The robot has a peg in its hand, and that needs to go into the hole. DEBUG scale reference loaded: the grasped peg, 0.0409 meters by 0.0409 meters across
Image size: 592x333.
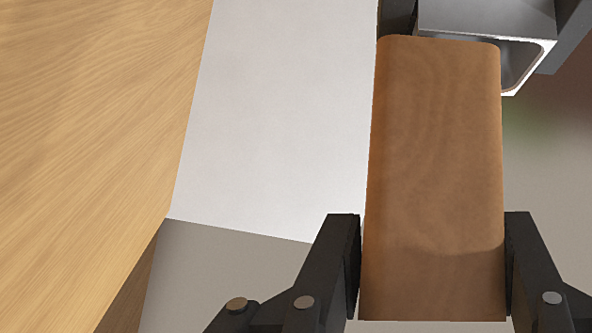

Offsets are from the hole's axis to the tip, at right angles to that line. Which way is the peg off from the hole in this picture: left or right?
left
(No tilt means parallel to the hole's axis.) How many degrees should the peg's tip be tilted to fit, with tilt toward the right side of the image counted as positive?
-2°
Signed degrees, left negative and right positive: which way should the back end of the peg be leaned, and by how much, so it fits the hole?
+2°
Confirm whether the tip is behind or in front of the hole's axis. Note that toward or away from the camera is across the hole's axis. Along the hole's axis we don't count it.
In front
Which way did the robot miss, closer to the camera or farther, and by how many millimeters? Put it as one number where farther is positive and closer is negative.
-5.2 mm
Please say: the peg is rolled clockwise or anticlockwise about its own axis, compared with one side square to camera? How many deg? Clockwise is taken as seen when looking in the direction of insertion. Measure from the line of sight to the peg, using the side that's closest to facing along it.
7° clockwise
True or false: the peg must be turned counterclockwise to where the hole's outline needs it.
False
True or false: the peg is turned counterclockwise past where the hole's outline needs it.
True
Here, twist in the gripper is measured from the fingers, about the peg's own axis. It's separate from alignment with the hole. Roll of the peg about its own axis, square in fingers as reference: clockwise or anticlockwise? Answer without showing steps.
Clockwise
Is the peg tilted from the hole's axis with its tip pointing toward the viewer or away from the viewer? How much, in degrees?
1° toward
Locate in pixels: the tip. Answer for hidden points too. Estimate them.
(433, 66)
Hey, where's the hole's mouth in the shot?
(472, 67)
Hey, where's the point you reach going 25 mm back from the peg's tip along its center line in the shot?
(431, 133)
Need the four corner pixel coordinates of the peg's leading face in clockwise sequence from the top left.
(377, 32), (504, 44), (477, 92), (373, 84)
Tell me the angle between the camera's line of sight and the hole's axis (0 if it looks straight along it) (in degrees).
64
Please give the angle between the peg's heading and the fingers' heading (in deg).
51
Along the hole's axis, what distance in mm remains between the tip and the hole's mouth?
1.7 mm
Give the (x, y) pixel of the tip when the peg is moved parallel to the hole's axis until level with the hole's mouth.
(433, 61)
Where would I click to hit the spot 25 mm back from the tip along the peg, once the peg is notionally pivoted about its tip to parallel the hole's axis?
(433, 132)
